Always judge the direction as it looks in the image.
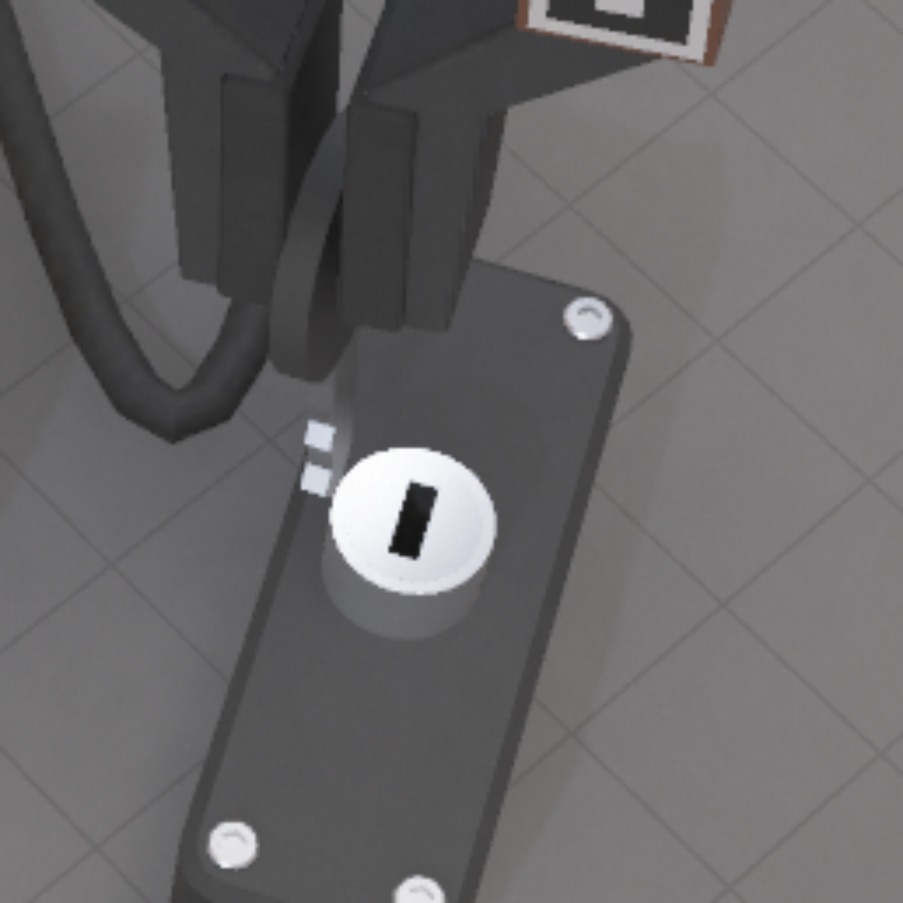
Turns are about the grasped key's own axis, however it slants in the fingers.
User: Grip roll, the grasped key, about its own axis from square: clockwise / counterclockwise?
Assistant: clockwise
